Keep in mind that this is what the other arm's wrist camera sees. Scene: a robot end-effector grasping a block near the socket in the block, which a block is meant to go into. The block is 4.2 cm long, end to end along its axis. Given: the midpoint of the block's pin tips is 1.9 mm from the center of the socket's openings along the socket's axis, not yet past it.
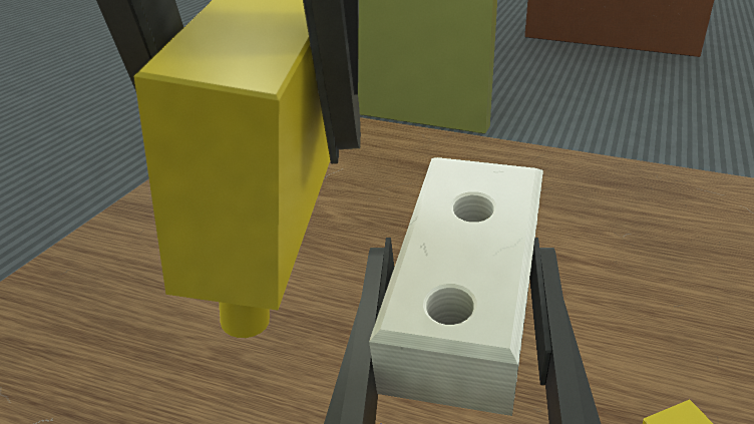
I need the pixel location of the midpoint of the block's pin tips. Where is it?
(266, 270)

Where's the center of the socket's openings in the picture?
(462, 251)

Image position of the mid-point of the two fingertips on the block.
(271, 145)

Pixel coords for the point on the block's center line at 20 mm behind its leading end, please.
(265, 166)

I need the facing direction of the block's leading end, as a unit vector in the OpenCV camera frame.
[-0.17, 0.78, 0.60]

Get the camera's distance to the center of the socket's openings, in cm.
10.7 cm

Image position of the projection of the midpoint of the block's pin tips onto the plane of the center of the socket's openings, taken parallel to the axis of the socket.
(268, 278)

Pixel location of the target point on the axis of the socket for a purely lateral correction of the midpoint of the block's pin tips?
(462, 243)

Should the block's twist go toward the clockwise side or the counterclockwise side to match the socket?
clockwise

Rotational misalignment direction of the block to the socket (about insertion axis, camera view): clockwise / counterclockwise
counterclockwise

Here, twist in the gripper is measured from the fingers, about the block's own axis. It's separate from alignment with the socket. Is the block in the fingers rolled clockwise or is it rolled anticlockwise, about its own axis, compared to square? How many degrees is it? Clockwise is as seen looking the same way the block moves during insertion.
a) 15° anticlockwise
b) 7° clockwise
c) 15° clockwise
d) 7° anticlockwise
b

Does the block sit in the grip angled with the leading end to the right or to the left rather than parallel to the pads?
left

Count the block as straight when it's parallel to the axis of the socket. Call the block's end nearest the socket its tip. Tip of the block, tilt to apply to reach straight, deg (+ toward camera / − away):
-3°

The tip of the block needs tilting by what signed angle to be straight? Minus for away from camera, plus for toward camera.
-3°

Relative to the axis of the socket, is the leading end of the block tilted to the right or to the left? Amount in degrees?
11° left

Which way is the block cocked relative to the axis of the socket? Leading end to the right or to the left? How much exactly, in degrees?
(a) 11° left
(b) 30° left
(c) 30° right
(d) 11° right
a

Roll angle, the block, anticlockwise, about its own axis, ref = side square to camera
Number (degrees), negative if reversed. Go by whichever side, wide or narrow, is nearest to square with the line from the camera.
-15
